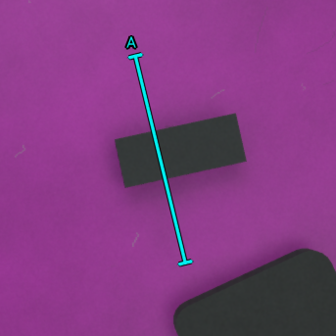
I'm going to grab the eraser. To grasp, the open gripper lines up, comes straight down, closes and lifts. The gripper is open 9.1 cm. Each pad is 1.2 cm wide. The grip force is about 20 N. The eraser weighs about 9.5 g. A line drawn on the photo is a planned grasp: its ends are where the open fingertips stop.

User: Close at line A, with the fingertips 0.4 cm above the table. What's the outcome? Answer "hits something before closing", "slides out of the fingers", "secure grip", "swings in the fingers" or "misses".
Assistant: secure grip
